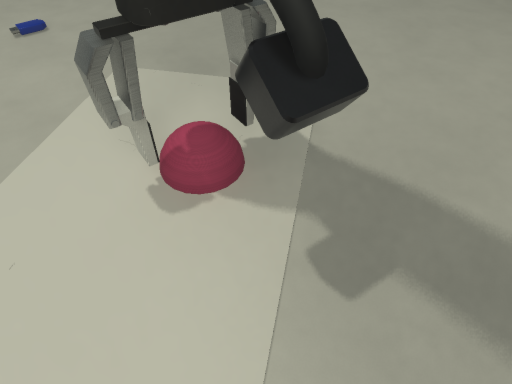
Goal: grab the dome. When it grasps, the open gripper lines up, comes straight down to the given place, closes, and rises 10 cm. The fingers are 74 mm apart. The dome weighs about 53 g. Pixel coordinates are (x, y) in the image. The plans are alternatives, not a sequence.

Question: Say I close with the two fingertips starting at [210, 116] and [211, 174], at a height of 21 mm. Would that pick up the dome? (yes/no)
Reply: no

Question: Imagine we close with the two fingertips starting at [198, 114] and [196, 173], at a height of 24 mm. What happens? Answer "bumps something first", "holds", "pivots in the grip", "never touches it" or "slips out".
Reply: slips out

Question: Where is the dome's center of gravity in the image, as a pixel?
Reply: [200, 151]
